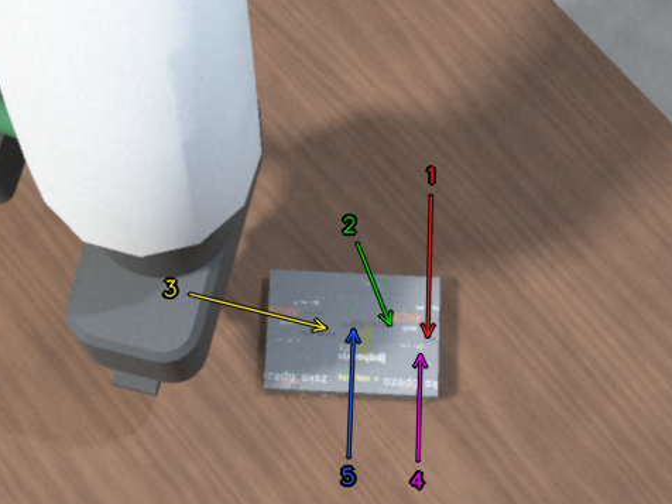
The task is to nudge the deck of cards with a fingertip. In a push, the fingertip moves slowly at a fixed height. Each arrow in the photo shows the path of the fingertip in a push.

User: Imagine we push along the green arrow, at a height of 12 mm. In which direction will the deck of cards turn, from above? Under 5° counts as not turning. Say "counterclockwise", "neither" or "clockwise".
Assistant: clockwise
